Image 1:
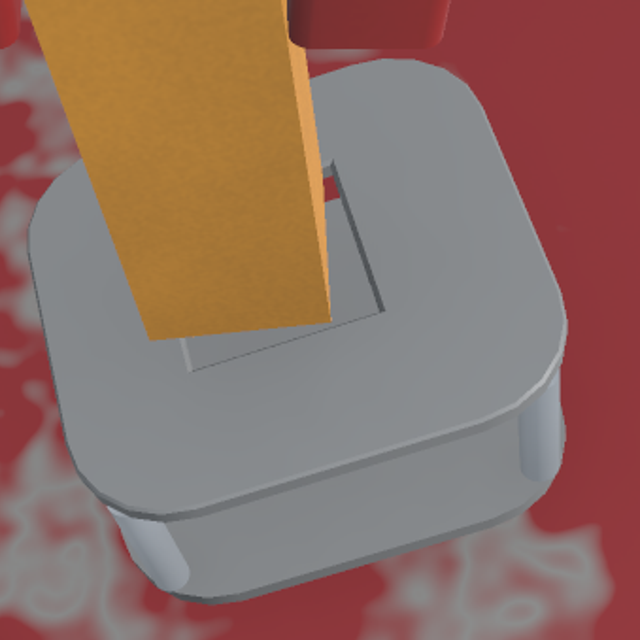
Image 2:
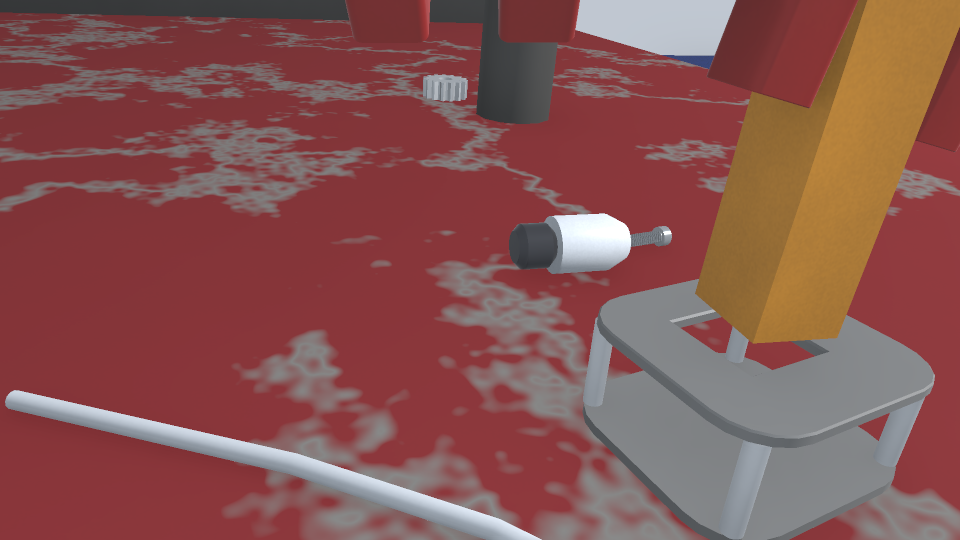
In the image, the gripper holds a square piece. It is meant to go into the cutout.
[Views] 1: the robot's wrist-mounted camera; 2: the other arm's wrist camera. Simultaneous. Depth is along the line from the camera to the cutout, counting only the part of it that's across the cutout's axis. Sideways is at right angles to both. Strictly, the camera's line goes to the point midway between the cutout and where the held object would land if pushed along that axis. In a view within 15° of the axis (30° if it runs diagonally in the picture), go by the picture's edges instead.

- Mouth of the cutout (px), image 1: [262, 263]
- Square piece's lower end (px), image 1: [237, 256]
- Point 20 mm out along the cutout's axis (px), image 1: [230, 159]
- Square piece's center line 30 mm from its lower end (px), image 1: [194, 79]
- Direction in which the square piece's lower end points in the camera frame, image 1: [0.18, 0.43, 0.89]
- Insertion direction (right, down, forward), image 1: [0.23, 0.43, 0.87]
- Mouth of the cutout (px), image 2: [747, 335]
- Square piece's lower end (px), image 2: [763, 315]
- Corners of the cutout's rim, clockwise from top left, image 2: [672, 321], [743, 302], [826, 350], [751, 375]
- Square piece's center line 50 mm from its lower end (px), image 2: [841, 81]
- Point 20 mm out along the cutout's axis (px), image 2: [769, 256]
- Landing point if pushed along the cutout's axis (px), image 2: [754, 347]
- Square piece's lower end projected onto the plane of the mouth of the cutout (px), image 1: [250, 296]
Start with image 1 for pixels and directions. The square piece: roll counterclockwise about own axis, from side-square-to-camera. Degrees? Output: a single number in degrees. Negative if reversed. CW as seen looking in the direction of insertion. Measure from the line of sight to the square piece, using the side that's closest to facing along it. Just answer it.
-10.0
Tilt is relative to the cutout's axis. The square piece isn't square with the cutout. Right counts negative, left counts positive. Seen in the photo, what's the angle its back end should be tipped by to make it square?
2.8°
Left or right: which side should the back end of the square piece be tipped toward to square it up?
Left
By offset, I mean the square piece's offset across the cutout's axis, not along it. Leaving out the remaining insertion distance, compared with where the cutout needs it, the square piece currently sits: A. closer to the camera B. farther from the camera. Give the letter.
A
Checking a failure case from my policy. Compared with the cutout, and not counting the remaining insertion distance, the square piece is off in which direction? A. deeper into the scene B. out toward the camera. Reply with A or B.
B
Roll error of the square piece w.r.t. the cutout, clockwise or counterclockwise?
Clockwise
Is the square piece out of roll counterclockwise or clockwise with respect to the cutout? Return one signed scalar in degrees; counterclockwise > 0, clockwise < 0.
-12.1
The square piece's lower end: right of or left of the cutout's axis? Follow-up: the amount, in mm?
Left, 3 mm
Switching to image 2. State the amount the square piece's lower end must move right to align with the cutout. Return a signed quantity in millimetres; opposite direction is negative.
-2
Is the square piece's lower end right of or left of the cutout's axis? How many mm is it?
Right, 2 mm
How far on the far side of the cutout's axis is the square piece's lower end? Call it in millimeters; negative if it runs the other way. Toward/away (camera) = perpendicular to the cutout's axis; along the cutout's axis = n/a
-5
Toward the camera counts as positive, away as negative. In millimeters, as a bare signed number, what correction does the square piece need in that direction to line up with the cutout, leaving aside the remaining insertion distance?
-5
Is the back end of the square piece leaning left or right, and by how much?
Right, 2.4°
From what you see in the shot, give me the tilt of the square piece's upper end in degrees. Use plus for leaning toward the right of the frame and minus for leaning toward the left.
2.4°
